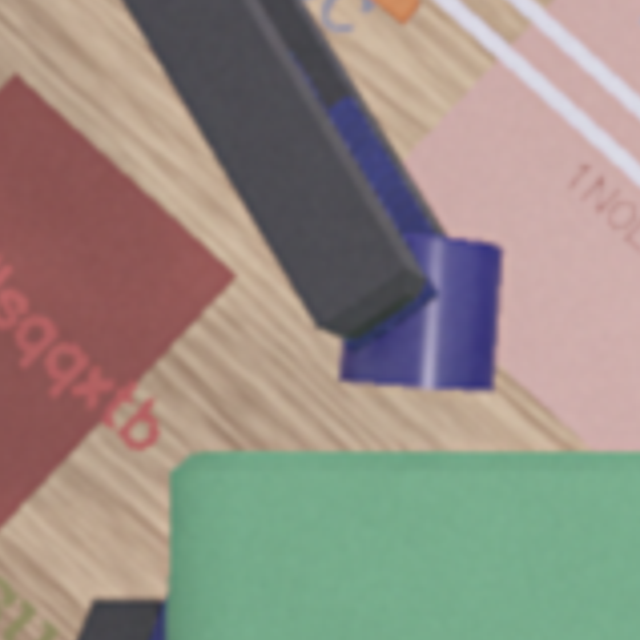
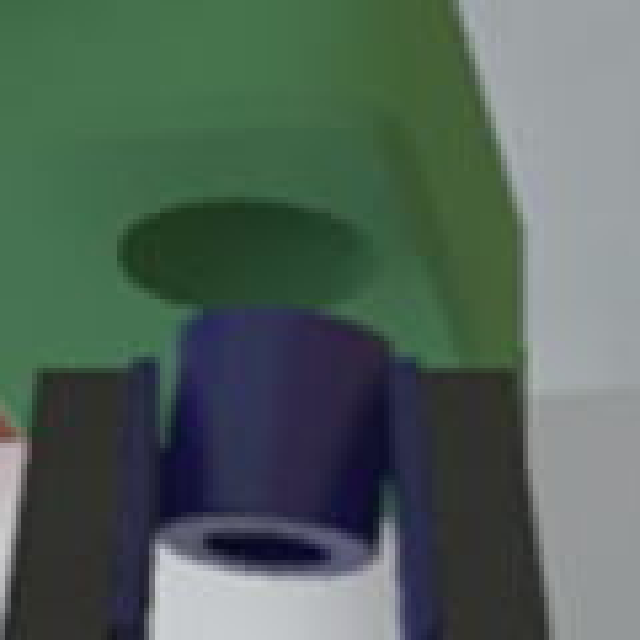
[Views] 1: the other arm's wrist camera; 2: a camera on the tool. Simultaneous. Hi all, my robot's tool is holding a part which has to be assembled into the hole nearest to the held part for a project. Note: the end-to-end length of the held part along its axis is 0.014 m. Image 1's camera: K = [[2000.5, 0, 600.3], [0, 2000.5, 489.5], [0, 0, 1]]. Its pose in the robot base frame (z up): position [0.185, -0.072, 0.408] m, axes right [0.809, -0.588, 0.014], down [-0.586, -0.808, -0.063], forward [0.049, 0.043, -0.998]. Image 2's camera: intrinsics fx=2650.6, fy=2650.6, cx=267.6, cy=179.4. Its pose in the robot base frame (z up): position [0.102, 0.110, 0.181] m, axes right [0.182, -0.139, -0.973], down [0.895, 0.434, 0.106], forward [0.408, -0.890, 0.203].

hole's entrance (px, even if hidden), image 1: (429, 464)
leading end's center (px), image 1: (416, 387)
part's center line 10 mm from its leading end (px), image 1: (423, 283)
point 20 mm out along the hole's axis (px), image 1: (429, 252)
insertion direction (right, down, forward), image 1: [0.00, 1.00, -0.03]
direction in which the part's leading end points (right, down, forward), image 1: [-0.07, 1.00, 0.05]
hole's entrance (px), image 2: (248, 260)
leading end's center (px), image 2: (287, 346)
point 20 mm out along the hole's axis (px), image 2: (236, 531)
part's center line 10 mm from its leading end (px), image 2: (272, 488)
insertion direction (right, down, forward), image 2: [0.04, -0.88, 0.47]
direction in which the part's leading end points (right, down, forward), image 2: [0.10, -0.91, 0.39]
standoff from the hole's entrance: 7.5 mm
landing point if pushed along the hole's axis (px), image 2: (291, 247)
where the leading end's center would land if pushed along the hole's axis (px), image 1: (416, 465)
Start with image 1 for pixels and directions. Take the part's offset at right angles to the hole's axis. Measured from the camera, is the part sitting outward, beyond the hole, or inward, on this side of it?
Outward
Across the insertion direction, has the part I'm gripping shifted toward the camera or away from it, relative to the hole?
It has shifted away from the camera.
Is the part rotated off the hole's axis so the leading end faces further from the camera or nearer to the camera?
further
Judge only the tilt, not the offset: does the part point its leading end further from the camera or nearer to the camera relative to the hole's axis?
further
